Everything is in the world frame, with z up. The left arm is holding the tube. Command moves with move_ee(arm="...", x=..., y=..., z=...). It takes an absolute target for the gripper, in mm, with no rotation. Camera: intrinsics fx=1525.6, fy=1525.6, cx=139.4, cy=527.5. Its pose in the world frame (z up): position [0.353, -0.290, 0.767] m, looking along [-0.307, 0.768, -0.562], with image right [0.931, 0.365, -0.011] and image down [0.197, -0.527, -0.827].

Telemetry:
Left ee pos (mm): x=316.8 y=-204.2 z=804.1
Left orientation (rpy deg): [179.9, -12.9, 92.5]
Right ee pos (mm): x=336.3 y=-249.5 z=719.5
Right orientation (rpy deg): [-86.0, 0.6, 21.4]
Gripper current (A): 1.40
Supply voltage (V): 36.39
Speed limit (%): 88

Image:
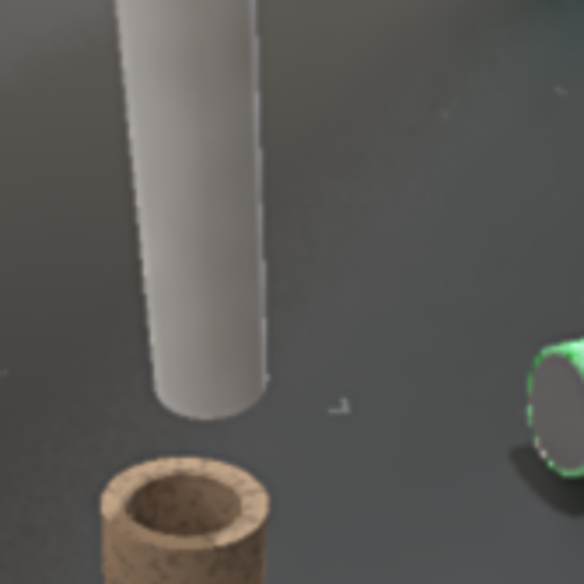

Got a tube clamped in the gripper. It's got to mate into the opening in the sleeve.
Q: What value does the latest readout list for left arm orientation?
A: [179.9, -12.9, 92.5]
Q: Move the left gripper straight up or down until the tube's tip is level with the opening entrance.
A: move_ee(arm="left", x=316.8, y=-204.2, z=793.8)
